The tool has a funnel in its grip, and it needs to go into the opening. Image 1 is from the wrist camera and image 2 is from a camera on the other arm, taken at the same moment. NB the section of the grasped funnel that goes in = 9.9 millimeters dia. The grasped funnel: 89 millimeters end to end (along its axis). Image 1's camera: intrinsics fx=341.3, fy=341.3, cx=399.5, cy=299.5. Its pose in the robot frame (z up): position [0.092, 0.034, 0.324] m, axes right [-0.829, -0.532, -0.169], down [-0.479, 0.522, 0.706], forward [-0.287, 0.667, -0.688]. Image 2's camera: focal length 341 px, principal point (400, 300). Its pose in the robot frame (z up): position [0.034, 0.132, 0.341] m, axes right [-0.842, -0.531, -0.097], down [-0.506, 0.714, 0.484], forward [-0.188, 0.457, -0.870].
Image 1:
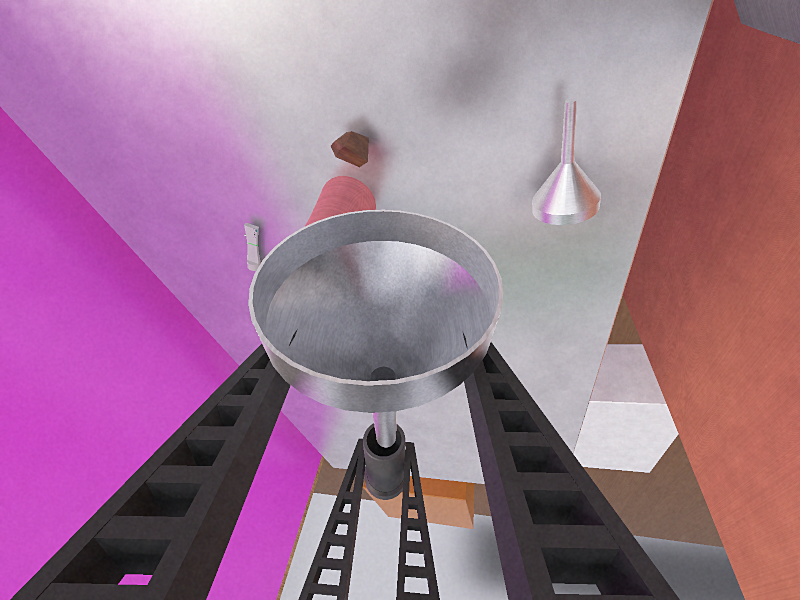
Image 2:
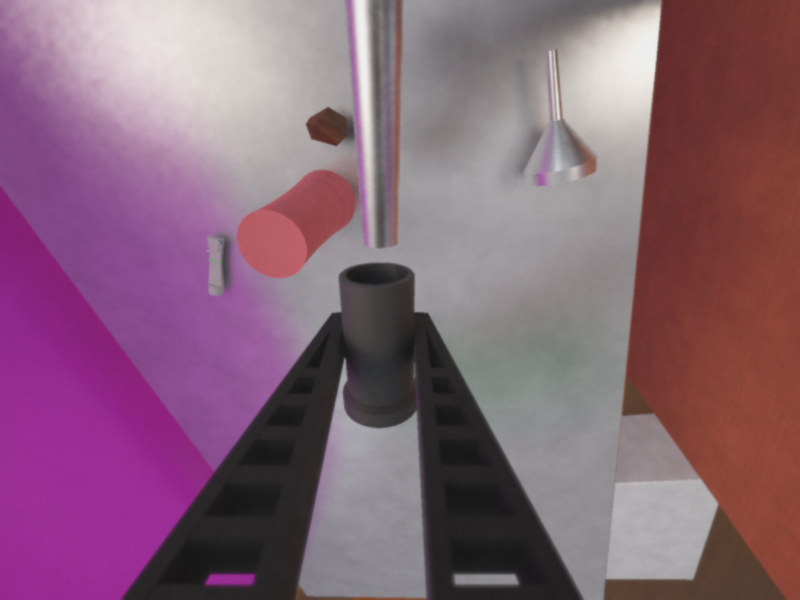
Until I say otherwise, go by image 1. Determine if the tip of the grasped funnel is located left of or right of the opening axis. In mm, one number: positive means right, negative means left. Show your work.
Tip at (386, 437), opening at (384, 439)
Gap along the axis ≈ 8.7 mm
Pushed straight in, it lands at (386, 447)
Its miss has a component of 2.1 px right
Scale that way ≈ 2.32 px/mm
Offset = 2.1 / 2.32 = 0.9 mm
Answer: +0.9

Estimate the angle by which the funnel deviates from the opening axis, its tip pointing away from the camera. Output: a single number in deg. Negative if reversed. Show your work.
If it were straight, the funnel would be seen about 27° from end-on
It's seen about 22° from end-on
Its rear end leans 27 - 22 = 5° towards the camera, so its tip points away from the camera
Answer: +5

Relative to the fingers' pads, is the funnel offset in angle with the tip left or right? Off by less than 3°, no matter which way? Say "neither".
neither

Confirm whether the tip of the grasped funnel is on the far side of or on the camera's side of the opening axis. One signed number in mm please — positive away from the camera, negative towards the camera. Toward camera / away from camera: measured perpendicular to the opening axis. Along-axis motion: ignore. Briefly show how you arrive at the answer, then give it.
Image 1: tip at (386, 437), opening at (384, 439)
Image 2: tip at (381, 241), opening at (376, 273)
Let g be the gap along the axis, d the offset away from image 1's camera, and s the offset to the right in image 1
s ≈ 0.9 mm
In image 1 it looks 0.6 mm out along the axis: 0.46 g + 0.89 d - 0.01 s = 0.6
In image 2 it looks 7.0 mm out along the axis: 0.94 g + 0.33 d + 0.02 s = 7.0
Solving: g = 8.8 mm, d = -3.9 mm
Answer: -3.9
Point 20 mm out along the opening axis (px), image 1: (382, 414)
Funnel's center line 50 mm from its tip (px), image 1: (382, 370)
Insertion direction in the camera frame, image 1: [-0.01, 0.76, 0.65]
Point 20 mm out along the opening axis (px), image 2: (373, 187)
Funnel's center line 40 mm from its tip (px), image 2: (374, 11)
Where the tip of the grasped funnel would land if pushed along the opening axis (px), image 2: (382, 278)

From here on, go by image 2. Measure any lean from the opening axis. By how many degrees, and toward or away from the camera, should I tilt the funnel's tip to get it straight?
5 degrees, toward the camera.

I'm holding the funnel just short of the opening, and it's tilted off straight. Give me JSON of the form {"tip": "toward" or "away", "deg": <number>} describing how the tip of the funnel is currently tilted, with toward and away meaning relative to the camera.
{"tip": "away", "deg": 5}
